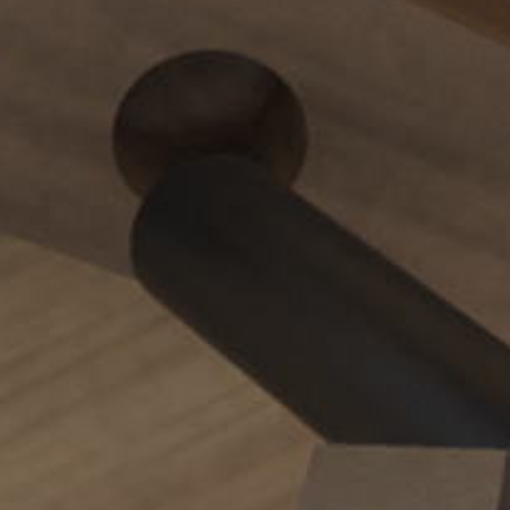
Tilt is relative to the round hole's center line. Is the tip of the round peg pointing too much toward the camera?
Yes

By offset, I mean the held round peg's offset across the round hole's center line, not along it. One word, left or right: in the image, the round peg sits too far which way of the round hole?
left

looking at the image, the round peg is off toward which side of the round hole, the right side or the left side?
the left side

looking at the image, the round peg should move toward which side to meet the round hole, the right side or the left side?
the right side

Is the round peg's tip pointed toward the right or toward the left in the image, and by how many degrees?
Toward the left, 20°

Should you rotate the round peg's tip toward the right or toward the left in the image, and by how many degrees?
Toward the right, 20°
